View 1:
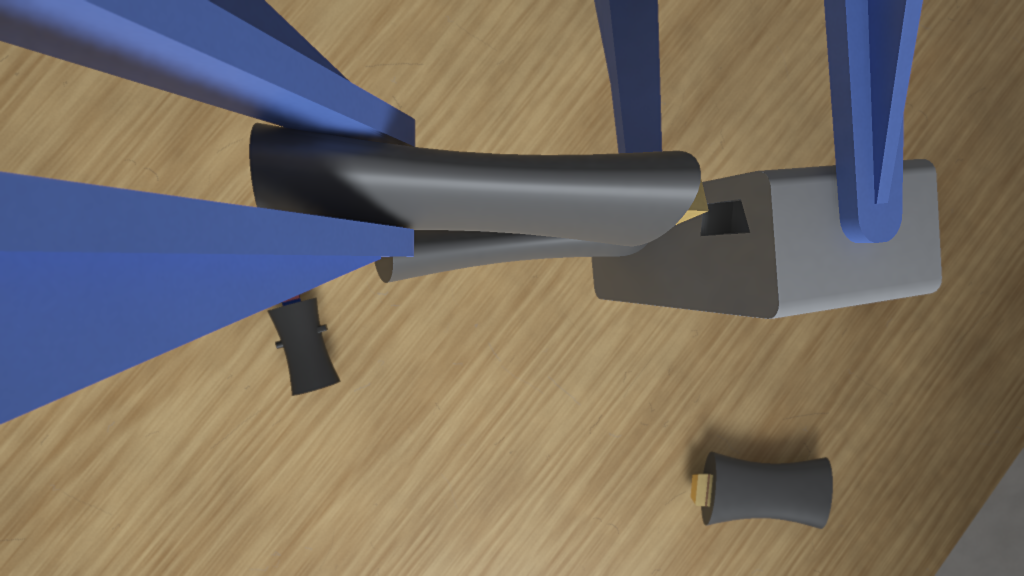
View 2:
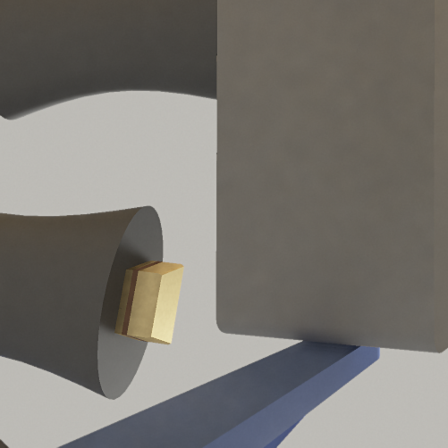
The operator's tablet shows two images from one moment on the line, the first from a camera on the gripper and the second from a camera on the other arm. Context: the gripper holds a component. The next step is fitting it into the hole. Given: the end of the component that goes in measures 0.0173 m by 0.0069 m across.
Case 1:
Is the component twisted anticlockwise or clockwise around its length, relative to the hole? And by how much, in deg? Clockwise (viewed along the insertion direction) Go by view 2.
Anticlockwise, 9°
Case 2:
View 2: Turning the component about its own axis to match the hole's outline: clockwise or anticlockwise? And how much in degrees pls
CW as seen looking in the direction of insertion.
Clockwise, 9°
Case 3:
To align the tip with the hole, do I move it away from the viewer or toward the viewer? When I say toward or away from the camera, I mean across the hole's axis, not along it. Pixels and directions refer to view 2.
Away
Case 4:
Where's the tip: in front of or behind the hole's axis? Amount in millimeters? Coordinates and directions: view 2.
In front, 1 mm
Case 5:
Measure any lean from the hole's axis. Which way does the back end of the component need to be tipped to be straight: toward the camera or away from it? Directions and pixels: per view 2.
The back end needs to be tipped away from the camera.
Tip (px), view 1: (686,203)
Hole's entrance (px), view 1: (722,218)
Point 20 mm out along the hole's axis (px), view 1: (644,225)
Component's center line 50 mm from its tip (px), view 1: (435,192)
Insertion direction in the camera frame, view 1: [0.94, -0.12, 0.31]
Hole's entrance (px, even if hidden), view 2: (246,249)
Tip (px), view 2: (167,305)
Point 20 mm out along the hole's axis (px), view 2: (170,246)
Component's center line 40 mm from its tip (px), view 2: (10,283)
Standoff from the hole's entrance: 17 mm
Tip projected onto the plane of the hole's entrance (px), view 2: (234,310)
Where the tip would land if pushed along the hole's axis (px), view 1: (757,197)
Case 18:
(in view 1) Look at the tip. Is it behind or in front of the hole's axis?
In front
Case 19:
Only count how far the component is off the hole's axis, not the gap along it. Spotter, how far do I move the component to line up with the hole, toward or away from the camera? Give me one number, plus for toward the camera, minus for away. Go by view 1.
-12 mm
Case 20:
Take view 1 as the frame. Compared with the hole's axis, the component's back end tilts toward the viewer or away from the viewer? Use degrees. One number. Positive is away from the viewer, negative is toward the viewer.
5
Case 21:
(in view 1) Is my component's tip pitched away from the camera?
No.
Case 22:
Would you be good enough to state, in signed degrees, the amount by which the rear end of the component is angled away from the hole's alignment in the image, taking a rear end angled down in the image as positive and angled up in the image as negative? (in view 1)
-7°
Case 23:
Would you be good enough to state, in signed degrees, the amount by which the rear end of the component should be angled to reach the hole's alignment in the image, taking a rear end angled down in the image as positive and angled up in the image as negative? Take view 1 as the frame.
+7°
